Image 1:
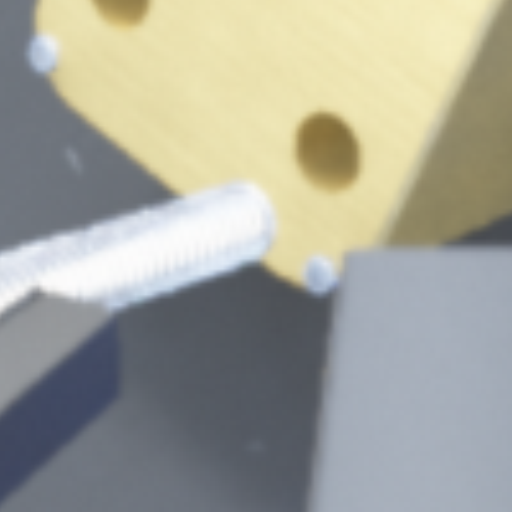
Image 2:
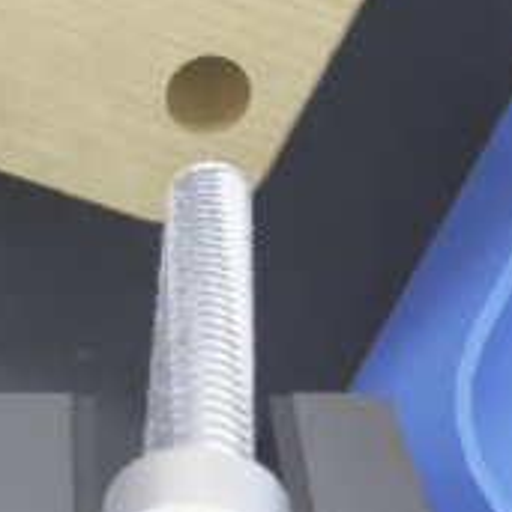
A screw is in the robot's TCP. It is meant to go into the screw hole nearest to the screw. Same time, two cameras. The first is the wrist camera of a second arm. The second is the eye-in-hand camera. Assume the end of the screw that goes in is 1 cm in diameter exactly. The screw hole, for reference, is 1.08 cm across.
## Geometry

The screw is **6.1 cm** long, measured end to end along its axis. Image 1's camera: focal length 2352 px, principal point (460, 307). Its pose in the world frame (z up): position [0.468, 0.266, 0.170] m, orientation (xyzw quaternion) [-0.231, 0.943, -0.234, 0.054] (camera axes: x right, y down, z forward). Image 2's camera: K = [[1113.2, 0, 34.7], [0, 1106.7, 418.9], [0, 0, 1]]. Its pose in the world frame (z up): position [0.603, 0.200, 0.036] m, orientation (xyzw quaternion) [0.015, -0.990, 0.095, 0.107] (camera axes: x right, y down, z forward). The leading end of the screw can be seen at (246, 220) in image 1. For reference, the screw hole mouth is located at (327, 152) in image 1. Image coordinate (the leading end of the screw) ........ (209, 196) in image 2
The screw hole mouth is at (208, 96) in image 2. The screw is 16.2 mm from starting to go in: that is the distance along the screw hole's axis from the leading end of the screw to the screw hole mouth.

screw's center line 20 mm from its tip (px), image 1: (134, 257)
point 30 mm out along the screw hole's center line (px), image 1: (178, 208)
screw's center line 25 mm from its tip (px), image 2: (204, 318)
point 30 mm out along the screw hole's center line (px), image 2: (218, 220)
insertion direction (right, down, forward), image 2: [0.08, -0.66, 0.75]
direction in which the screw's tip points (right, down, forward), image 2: [0.14, -0.65, 0.74]
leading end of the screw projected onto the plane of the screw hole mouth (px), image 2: (204, 133)
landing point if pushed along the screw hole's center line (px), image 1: (323, 190)
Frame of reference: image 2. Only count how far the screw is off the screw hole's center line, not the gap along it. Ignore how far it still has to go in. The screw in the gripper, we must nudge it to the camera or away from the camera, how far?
To the camera, 5 mm.
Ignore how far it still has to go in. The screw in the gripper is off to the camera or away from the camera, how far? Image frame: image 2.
Away from the camera, 5 mm.
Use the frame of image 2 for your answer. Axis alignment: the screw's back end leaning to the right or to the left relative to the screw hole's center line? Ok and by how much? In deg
3° left
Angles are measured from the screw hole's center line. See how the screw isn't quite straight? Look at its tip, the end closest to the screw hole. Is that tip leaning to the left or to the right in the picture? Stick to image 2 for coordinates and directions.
Right
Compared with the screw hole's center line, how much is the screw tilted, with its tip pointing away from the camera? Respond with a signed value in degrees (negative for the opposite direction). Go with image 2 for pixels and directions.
+1
